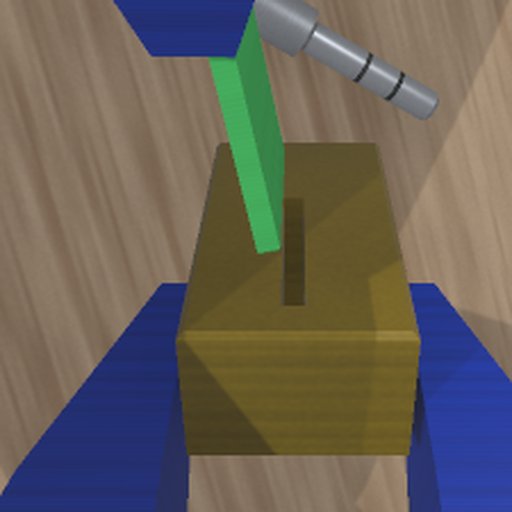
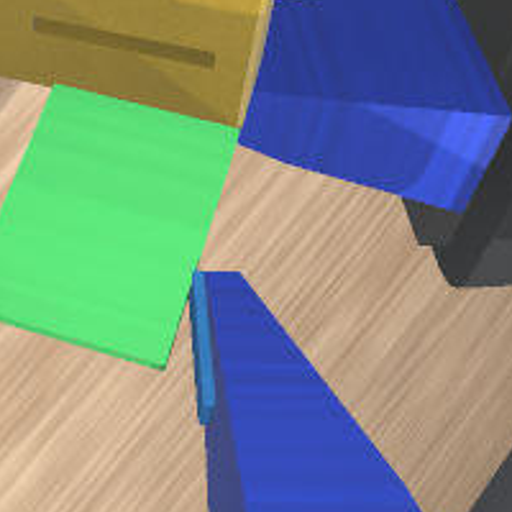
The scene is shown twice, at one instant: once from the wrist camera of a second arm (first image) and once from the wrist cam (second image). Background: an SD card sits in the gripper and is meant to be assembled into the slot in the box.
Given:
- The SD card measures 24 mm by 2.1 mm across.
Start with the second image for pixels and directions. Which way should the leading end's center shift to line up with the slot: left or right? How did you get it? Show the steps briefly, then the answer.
Leading end at x=145, y=109, slot at x=122, y=42
Gap along the axis ≈ 9.0 mm
Pushed straight in, it lands at x=163, y=63
Its miss has a component of 45.6 px right
Scale that way ≈ 7.68 px/mm
Offset = 45.6 / 7.68 = 5.9 mm
Answer: left
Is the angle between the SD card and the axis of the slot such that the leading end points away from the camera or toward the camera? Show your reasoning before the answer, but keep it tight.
If it were straight, the SD card would be seen about 45° from end-on
It's seen about 56° from end-on
Its back end leans 56 - 45 = 11° away from the camera, so its leading end points toward the camera
Answer: toward
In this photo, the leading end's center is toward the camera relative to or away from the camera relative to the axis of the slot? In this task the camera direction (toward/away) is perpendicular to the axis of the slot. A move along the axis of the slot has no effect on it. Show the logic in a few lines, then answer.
The second image: leading end at x=145, y=109, slot at x=122, y=42
The first image: leading end at x=273, y=197, slot at x=293, y=246
Let g be the gap along the axis, d the offset away from the second image's camera, and s the offset to the right in the second image
s ≈ 5.9 mm
In the second image it looks 6.4 mm out along the axis: 0.67 g + 0.74 d - 0.03 s = 6.4
In the first image it looks -2.1 mm across the axis (right is positive): -0.97 d - 0.24 s = -2.1
Solving: g = 9.0 mm, d = 0.7 mm
Answer: away
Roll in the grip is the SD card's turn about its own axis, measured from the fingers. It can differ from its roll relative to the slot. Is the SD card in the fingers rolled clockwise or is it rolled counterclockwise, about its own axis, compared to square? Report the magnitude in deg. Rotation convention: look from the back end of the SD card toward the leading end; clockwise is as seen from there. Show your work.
Across its leading end, its midline runs from x=55, y=87 to x=239, y=132
Square in the fingers, that would run from x=55, y=83 to x=238, y=136
So it's rolled about 4° counterclockwise
Answer: counterclockwise, 4 degrees
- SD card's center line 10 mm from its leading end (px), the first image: x=252, y=105
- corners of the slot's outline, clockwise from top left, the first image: x=284, y=198, x=304, y=198, x=305, y=305, x=280, y=305
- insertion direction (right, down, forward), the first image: [0.00, 0.84, 0.53]
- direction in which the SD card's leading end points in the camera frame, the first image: [0.19, 0.85, 0.49]
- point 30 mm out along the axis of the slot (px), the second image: x=49, y=212
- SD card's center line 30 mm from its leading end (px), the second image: x=66, y=322
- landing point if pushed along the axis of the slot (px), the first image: x=274, y=271
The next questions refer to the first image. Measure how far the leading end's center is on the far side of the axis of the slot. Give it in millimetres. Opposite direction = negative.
-5.6
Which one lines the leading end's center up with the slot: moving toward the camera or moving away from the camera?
away
